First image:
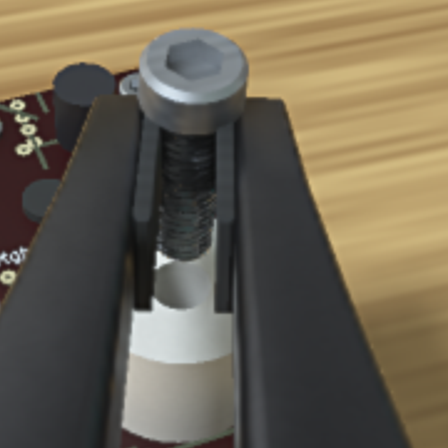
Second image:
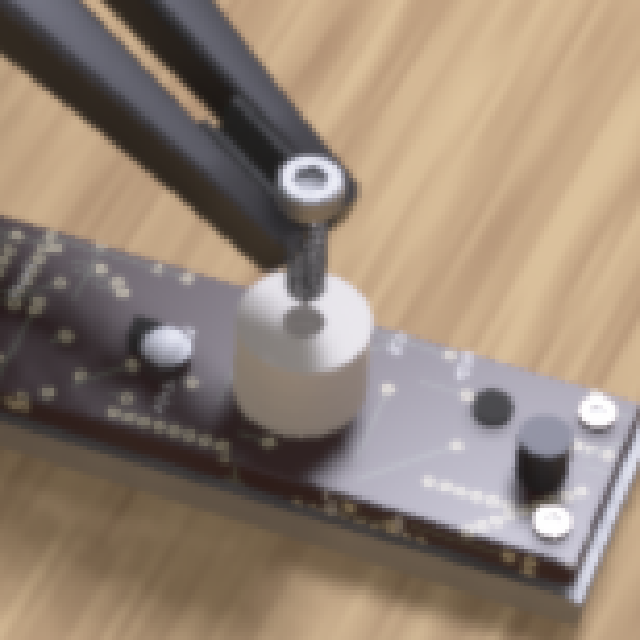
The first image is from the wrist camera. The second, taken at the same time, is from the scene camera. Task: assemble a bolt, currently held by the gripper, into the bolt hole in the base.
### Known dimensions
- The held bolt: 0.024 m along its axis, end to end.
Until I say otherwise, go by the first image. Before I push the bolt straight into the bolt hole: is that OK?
Yes. It's lined up and straight, so push it straight in.
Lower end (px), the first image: (182, 240)
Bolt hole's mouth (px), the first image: (180, 284)
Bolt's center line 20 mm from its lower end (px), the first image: (192, 90)
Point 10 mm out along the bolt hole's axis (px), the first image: (183, 220)
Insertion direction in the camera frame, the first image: [-0.06, 0.64, 0.77]
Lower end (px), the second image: (305, 288)
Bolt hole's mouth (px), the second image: (303, 320)
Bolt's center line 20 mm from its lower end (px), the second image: (310, 195)
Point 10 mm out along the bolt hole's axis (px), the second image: (306, 275)
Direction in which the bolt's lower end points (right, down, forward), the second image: [0.04, 0.66, 0.75]
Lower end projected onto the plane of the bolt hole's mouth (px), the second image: (303, 320)
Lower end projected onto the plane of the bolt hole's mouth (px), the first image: (180, 285)
